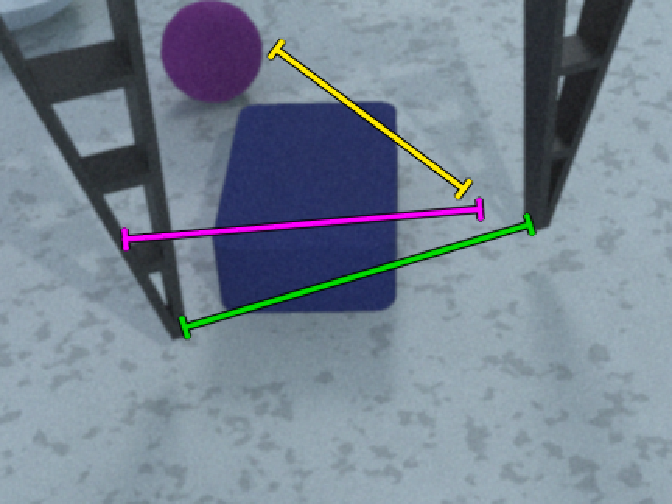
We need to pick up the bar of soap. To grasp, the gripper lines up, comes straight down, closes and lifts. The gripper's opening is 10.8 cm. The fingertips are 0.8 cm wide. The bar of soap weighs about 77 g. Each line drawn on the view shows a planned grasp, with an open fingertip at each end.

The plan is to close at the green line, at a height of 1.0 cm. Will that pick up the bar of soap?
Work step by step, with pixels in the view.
Open fingertips: (184, 327) and (529, 224)
Way in: clear.
The fingers overlap it by 1.4 cm from their tips.
They meet a corner or a slope.
That's too steep for friction to hold.
Answer: No.
